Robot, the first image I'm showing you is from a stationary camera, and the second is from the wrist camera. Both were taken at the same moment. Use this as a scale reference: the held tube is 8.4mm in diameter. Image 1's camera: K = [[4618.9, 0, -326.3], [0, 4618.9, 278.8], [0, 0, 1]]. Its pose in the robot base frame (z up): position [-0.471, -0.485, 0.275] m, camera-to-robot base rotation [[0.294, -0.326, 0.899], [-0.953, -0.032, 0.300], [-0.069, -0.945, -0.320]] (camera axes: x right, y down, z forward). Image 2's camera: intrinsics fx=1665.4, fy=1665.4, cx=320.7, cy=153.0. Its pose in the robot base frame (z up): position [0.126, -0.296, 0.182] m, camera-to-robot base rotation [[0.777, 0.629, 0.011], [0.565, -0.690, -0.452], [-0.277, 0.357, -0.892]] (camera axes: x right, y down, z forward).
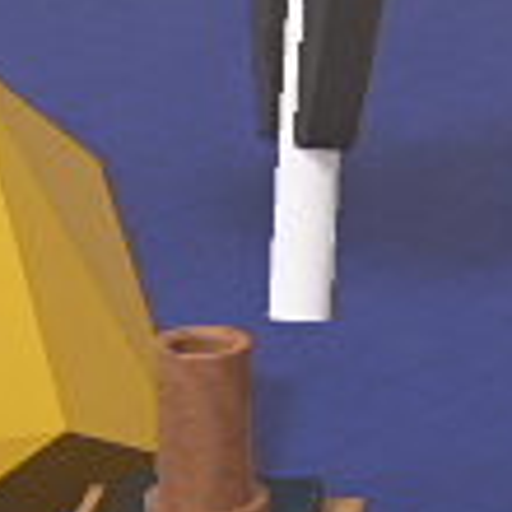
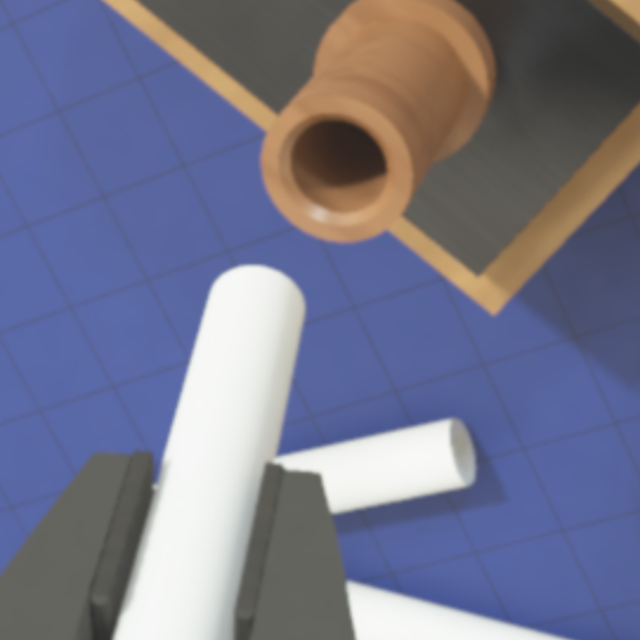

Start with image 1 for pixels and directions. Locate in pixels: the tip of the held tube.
(298, 317)
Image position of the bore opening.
(200, 341)
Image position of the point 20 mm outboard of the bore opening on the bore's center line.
(195, 206)
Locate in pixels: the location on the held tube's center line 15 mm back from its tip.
(305, 210)
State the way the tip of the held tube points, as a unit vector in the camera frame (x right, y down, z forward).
[-0.05, 0.99, 0.11]
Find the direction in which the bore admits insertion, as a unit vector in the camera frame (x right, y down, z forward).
[0.07, 0.94, 0.32]
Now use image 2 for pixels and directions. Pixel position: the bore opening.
(336, 170)
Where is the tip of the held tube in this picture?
(257, 305)
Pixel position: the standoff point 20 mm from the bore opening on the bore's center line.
(264, 267)
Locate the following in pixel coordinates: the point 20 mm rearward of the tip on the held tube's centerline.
(219, 461)
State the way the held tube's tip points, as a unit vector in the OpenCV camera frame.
[0.11, -0.53, 0.84]
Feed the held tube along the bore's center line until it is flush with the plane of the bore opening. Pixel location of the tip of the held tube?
(268, 289)
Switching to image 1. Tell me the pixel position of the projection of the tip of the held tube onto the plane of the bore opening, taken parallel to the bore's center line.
(299, 340)
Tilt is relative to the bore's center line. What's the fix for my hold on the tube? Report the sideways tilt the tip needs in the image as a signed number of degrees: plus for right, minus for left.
5°
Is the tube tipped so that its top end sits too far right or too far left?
right
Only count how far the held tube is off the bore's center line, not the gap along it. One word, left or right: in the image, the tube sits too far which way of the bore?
right
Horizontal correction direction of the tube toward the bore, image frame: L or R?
L
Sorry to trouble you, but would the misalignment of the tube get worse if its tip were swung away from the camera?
No
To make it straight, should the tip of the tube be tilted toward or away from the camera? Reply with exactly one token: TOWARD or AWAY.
AWAY
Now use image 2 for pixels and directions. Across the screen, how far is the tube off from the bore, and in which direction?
6.2 mm to the left
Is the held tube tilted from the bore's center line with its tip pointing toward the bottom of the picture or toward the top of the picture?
Up
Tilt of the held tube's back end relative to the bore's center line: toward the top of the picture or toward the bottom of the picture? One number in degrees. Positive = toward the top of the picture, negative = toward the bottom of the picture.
-10
